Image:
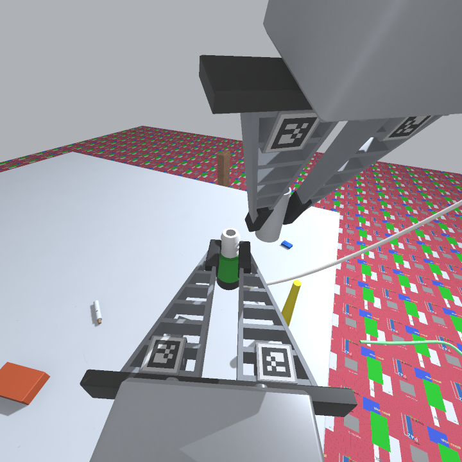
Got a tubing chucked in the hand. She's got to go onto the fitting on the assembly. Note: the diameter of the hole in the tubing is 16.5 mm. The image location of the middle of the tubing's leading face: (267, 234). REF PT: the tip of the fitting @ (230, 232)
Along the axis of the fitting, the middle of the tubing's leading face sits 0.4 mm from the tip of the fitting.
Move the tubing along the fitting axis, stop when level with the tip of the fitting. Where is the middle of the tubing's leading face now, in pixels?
(266, 235)

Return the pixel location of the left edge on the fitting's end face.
(222, 231)

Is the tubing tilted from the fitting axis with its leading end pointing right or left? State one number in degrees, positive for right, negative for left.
-2

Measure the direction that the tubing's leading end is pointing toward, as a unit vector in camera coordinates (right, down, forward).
[-0.06, 0.77, 0.63]
